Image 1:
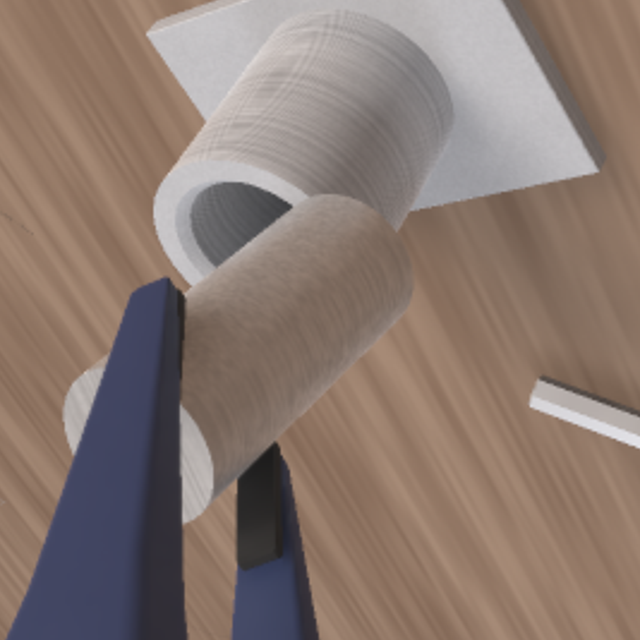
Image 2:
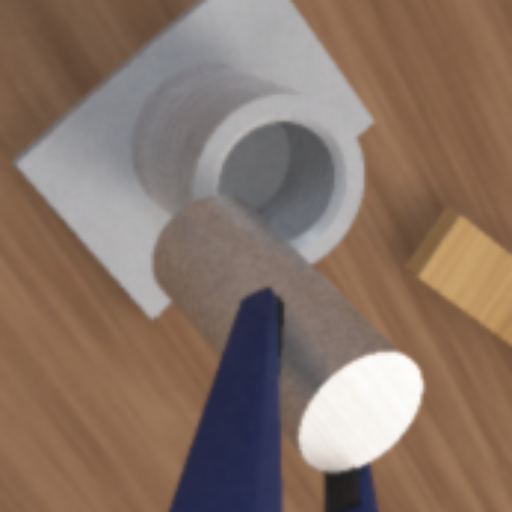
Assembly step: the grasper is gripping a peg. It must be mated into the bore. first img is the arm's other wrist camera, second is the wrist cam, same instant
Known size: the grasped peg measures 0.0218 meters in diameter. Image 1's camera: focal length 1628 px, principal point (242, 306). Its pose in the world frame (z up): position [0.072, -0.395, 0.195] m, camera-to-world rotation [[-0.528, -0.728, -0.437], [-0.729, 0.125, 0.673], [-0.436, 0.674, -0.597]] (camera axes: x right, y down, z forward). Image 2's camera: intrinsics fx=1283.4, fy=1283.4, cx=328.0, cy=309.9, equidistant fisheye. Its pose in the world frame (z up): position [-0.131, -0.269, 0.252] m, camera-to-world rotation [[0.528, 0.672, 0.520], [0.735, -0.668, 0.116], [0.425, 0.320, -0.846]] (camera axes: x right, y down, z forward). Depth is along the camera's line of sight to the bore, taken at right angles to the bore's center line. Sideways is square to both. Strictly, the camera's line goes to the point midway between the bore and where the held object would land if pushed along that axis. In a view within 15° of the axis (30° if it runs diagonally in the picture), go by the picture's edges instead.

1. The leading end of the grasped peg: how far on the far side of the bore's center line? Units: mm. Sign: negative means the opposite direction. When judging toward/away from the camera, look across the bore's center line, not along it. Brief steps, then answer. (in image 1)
Image 1: tip at (344, 264), bore at (254, 249)
Image 2: tip at (207, 249), bore at (281, 185)
Let g be the gap along the axis, d the offset away from image 1's camera, and s the offset to the right in image 1
s ≈ 12.3 mm
In image 1 it looks -5.3 mm out along the axis: 0.78 g + 0.62 d - 0.02 s = -5.3
In image 2 it looks 16.3 mm across the axis (down is positive): -0.97 d + 0.25 s = 16.3
Solving: g = 4.4 mm, d = -13.6 mm
Answer: -13.6
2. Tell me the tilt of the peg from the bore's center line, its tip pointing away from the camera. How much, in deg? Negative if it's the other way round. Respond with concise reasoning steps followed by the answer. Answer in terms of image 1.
If it were straight, the peg would be seen about 50° from end-on
It's seen about 40° from end-on
Its back end leans 50 - 40 = 10° towards the camera, so its tip points away from the camera
Answer: 10
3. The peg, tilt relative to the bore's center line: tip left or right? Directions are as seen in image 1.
Right
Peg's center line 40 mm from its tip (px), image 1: (188, 402)
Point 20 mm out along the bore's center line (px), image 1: (193, 341)
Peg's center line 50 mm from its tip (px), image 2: (358, 410)
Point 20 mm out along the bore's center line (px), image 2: (327, 213)
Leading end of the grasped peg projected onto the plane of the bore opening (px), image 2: (198, 242)
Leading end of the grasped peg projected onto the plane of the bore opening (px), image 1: (357, 244)
